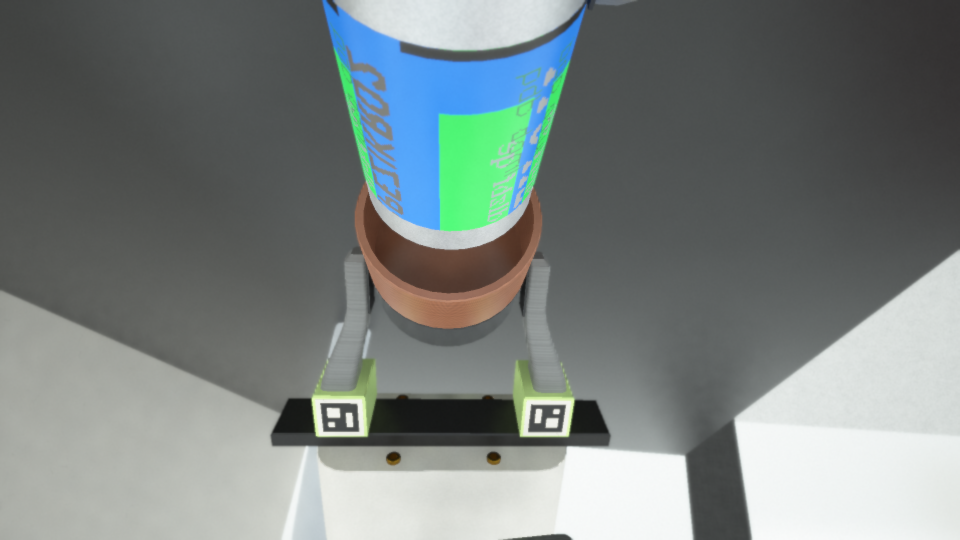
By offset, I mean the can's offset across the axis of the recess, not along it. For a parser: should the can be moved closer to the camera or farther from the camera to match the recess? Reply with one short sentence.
It should be moved closer to the camera.
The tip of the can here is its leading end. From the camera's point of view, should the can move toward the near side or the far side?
Toward the near side.
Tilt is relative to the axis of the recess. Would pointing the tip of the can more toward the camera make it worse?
Yes
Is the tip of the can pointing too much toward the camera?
Yes
